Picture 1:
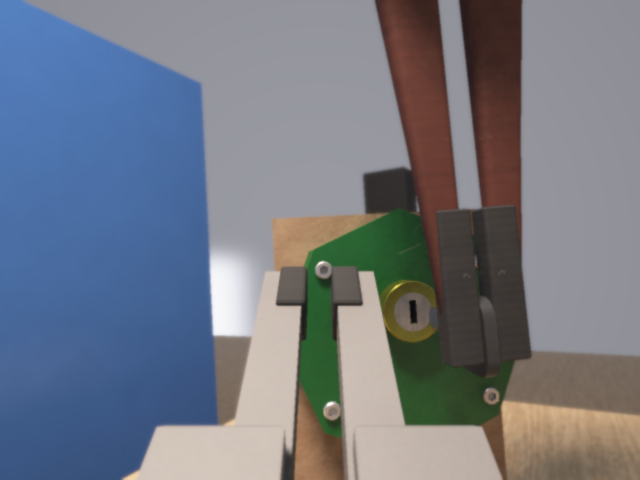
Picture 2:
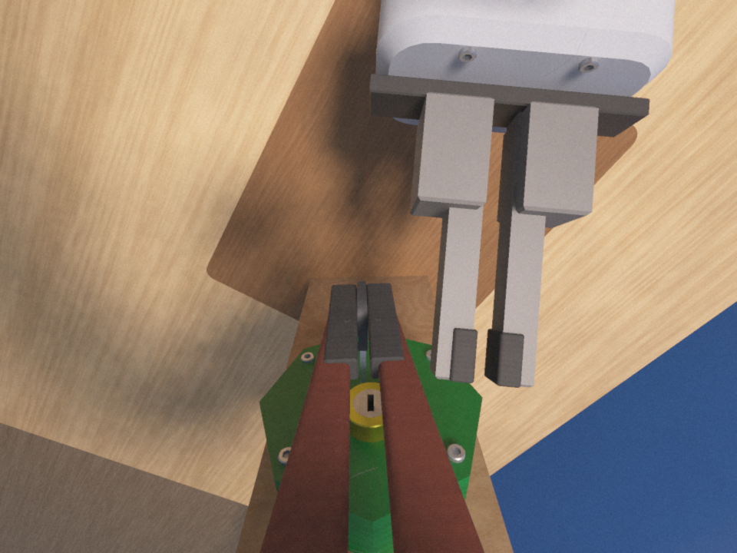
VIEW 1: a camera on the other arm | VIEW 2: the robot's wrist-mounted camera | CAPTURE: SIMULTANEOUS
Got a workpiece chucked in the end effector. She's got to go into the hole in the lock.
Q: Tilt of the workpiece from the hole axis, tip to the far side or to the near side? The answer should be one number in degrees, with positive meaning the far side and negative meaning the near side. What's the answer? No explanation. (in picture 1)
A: 1
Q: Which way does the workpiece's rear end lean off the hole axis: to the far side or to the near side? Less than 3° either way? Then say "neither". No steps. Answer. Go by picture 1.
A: neither
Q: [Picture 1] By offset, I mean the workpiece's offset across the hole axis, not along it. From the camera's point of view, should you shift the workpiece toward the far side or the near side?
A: The near side
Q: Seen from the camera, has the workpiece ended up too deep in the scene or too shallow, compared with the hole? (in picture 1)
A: Too deep
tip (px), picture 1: [431, 317]
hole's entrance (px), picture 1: [413, 311]
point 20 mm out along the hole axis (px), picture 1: [434, 319]
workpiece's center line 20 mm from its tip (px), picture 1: [456, 327]
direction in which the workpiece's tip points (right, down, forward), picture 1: [-0.08, 0.05, 1.00]
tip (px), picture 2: [363, 380]
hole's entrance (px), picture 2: [370, 402]
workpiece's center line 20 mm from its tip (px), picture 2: [362, 338]
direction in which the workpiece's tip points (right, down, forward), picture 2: [0.01, 0.87, 0.49]
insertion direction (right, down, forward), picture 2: [0.02, 0.87, 0.49]
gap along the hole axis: 11.2 mm
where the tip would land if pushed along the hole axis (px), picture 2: [364, 401]
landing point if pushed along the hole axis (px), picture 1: [420, 313]
